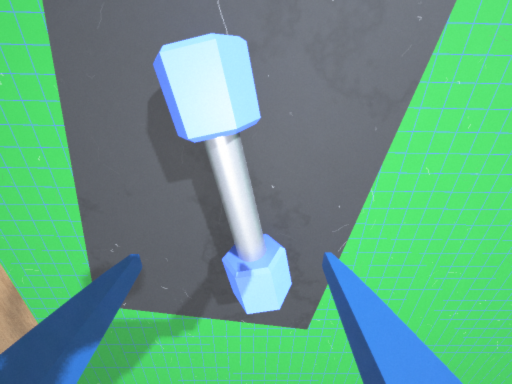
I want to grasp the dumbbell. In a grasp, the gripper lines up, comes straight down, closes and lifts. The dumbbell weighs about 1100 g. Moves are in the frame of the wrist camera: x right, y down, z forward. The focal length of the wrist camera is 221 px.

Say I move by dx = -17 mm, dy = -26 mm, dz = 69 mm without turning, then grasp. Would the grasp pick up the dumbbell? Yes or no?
Yes

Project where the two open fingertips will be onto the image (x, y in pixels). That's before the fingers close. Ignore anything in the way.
(165, 197) and (273, 196)

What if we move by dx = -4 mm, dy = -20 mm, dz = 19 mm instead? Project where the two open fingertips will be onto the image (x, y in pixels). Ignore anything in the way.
(151, 211) and (304, 210)

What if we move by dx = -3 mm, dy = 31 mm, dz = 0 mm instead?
(133, 329) and (316, 327)

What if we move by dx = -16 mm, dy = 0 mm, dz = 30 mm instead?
(140, 244) and (280, 243)

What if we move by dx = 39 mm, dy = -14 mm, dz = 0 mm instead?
(226, 227) and (408, 226)

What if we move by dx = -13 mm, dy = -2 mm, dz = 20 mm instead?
(136, 245) and (288, 244)

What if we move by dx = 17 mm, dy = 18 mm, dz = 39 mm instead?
(200, 268) and (331, 267)

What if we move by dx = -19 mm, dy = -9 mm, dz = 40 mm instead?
(142, 225) and (273, 224)
